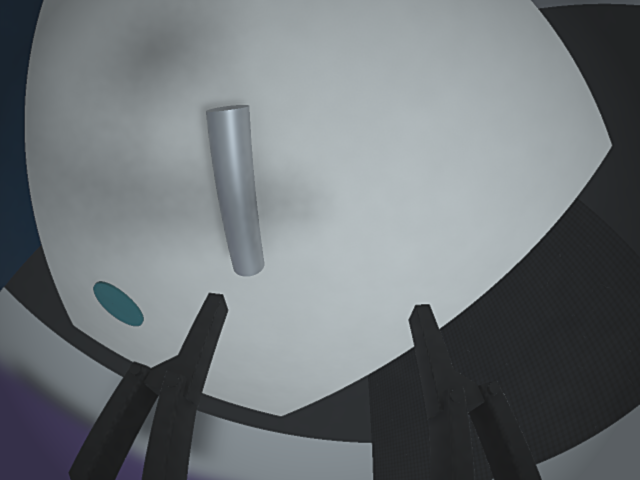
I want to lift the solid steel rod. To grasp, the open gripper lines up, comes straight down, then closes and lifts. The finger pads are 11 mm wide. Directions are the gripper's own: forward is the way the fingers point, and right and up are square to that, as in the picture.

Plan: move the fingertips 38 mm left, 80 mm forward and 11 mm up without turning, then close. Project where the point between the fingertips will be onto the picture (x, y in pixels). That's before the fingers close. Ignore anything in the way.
[264, 192]

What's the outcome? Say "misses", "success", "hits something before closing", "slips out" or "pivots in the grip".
success

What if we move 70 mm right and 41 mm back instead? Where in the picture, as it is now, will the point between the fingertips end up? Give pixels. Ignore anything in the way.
[507, 392]

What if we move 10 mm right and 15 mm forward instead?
[342, 284]
